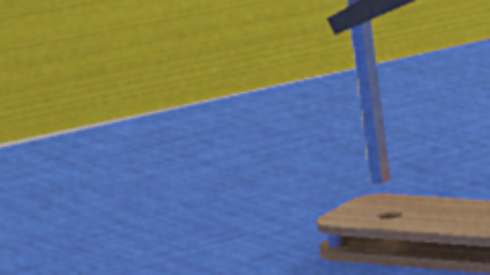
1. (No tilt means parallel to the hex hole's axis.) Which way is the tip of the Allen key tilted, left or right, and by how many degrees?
Right, 2 degrees

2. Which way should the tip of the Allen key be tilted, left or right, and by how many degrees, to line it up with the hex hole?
Left, 2 degrees

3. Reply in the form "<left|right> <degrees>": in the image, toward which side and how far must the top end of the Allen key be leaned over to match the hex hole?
right 2

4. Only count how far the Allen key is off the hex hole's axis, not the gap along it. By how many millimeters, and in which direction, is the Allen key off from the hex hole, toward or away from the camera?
3.5 mm toward the camera

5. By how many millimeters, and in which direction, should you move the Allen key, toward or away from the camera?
3.5 mm away from the camera

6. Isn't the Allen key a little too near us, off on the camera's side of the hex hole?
Yes

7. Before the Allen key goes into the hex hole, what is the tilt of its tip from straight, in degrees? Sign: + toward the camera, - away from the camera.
-6°

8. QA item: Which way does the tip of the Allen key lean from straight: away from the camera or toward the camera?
The tip leans 6° away from the camera.

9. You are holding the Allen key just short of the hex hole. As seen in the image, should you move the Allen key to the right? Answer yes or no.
Yes
